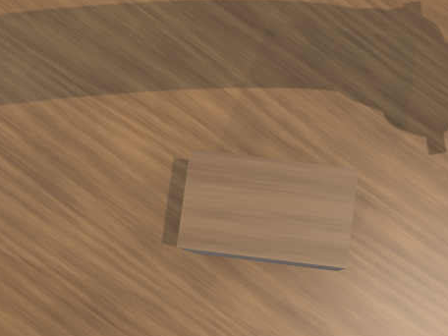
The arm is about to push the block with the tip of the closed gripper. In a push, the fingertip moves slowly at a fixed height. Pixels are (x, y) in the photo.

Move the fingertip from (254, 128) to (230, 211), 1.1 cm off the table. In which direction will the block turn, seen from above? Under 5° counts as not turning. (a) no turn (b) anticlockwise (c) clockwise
b
